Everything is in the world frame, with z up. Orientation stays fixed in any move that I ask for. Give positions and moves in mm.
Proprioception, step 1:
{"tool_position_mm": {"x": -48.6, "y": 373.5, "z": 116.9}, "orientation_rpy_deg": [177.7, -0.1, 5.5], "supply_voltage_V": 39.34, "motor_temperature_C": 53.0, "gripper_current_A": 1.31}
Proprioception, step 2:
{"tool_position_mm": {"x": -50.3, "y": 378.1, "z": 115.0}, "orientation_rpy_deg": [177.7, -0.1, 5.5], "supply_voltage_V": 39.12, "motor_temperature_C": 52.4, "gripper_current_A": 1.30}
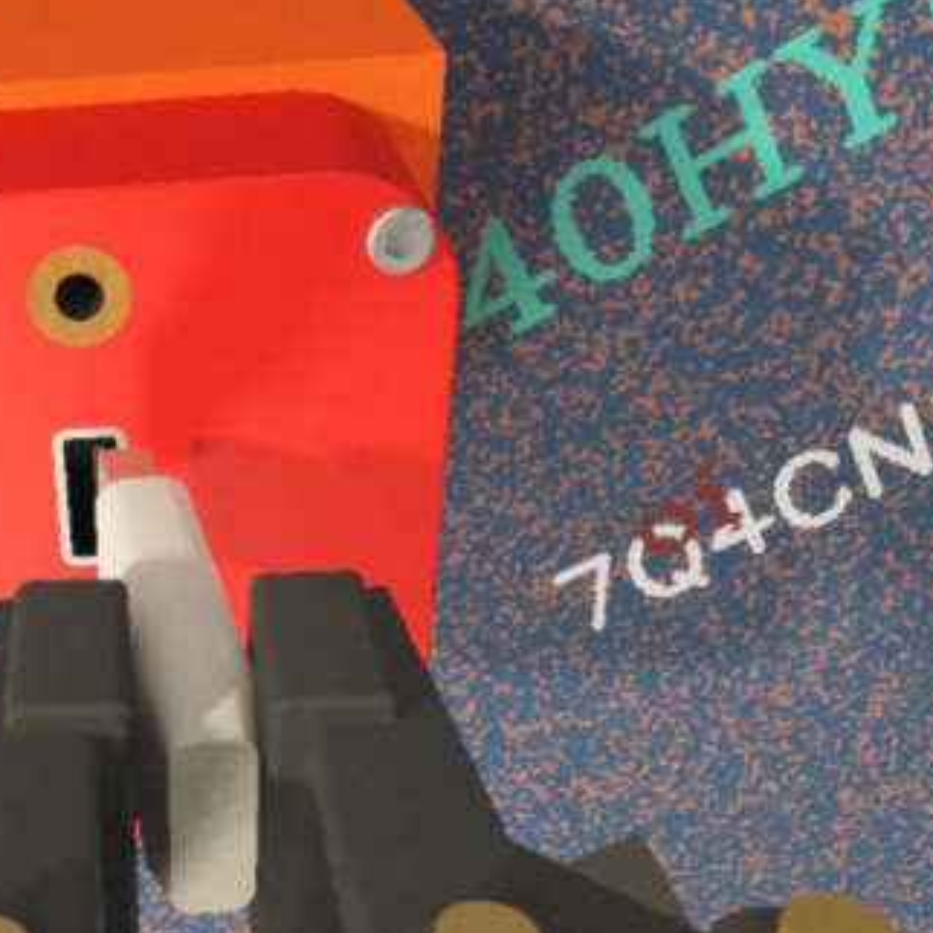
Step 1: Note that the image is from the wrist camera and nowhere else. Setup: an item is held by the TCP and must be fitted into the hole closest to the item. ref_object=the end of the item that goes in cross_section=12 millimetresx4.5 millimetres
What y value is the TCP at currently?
378.1

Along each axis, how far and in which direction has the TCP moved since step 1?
{"x": -1.7, "y": 4.6, "z": -1.9}

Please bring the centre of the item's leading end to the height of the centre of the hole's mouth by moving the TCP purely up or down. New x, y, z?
{"x": -50.3, "y": 378.1, "z": 106.8}

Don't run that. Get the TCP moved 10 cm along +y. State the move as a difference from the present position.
{"x": 0.0, "y": 100.0, "z": 0.0}
